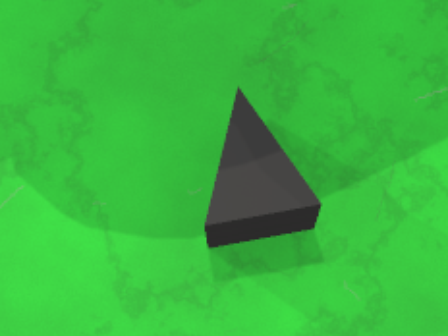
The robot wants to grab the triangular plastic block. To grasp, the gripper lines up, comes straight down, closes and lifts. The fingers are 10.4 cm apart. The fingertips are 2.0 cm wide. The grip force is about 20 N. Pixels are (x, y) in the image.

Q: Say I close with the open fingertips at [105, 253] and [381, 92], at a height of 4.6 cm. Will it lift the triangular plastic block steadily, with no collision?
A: No
